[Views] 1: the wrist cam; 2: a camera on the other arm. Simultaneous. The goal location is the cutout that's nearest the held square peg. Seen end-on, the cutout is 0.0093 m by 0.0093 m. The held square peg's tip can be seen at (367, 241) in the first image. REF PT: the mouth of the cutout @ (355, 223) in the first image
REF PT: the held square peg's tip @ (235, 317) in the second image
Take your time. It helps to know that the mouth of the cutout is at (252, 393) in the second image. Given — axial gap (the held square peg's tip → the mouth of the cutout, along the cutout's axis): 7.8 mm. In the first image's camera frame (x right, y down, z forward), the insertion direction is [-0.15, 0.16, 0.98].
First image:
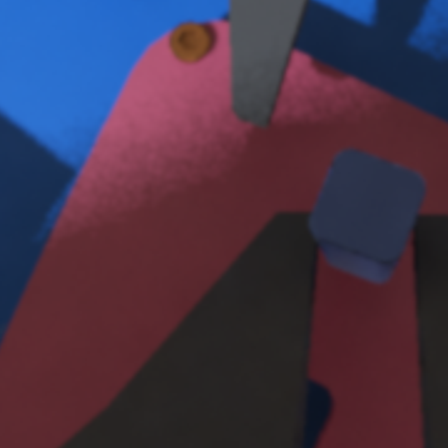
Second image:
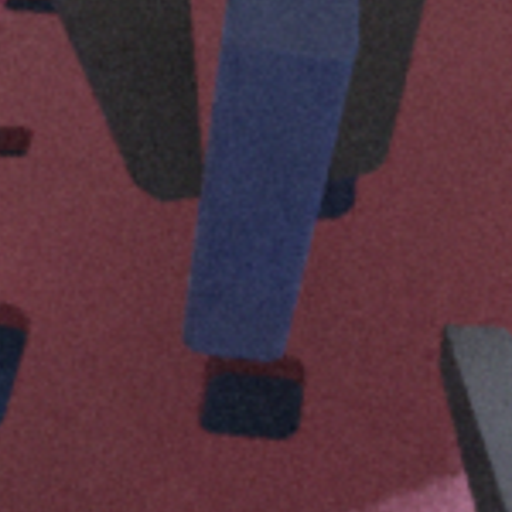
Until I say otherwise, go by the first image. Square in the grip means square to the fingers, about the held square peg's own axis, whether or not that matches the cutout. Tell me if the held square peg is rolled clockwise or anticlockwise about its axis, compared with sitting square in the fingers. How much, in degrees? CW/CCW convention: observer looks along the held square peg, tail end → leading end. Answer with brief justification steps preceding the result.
Across its leading end, its midline runs from (333, 228) to (400, 254)
Square in the fingers, that would run from (331, 240) to (402, 242)
So it's rolled about 20° clockwise
So: 20° clockwise
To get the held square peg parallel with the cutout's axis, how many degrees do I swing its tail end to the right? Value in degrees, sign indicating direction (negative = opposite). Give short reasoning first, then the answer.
Leading end at (367, 241)
30 mm back along its center line: (367, 211)
If it were straight, that would be at (406, 225)
The difference has a component of 38.6 px to the left
At about 10.47 px/mm, that's 38.6 / 10.47 = 3.7 mm
Its tail end leans asin(3.7 / 30) = 7° that way, so its leading end points to the right
So: +7
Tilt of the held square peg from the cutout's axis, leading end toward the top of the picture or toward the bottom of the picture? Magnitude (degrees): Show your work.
Leading end at (367, 241)
30 mm back along its center line: (367, 211)
If it were straight, that would be at (406, 225)
The difference has a component of 13.5 px toward the top of the picture
At about 10.54 px/mm, that's 13.5 / 10.54 = 1.3 mm
Its tail end leans asin(1.3 / 30) = 2° that way, so its leading end points toward the bottom of the picture
So: 2° down
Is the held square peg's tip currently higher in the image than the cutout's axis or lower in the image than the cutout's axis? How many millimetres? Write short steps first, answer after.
Leading end at (367, 241), cutout at (355, 223)
Gap along the axis ≈ 7.8 mm
Pushed straight in, it lands at (359, 244)
Its miss has a component of 21.6 px toward the bottom of the picture
Scale that way ≈ 7.42 px/mm
Offset = 21.6 / 7.42 = 2.9 mm
So: 2.9 mm lower
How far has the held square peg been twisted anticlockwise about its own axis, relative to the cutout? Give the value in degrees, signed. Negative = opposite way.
+3
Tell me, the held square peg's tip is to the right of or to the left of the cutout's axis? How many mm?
0.5 mm right
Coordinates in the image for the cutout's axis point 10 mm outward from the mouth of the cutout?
(365, 217)
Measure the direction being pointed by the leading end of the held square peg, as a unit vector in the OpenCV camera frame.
[-0.03, 0.21, 0.98]
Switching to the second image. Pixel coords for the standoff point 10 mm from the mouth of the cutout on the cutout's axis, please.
(251, 326)
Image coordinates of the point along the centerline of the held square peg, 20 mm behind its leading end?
(265, 156)
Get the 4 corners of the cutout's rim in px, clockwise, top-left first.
(208, 347), (307, 356), (298, 442), (193, 432)
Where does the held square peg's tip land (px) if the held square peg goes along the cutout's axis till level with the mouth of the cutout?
(237, 369)
